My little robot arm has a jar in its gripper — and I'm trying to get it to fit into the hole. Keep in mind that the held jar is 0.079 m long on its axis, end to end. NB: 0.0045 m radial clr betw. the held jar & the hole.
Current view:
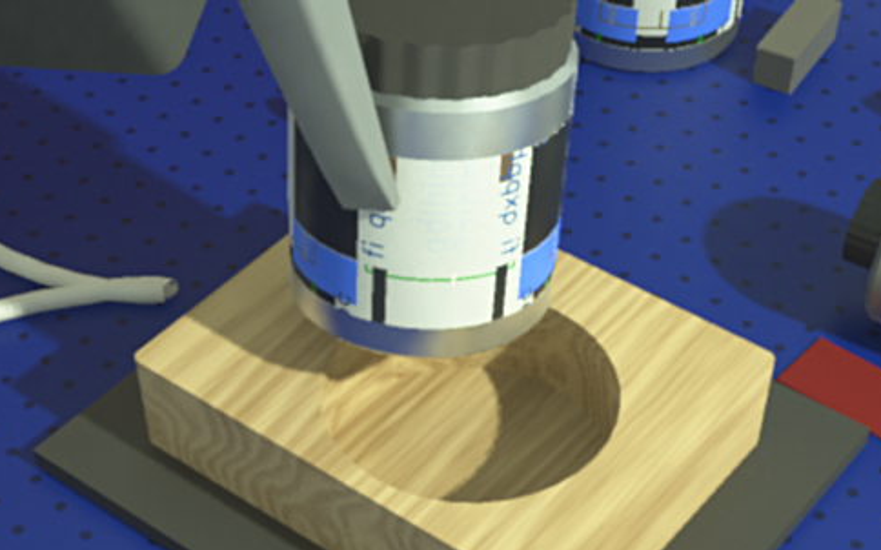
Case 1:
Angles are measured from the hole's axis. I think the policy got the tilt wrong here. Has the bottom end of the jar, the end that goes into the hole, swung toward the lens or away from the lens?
toward

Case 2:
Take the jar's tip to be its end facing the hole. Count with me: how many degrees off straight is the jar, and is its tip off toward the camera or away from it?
8 degrees, toward the camera.

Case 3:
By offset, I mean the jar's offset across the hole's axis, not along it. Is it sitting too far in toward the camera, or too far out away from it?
Too far out away from it

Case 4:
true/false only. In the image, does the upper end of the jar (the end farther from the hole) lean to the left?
false

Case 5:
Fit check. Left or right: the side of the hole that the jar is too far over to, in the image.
Left

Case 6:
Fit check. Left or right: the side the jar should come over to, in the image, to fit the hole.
Right

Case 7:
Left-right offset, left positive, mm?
12.5 mm
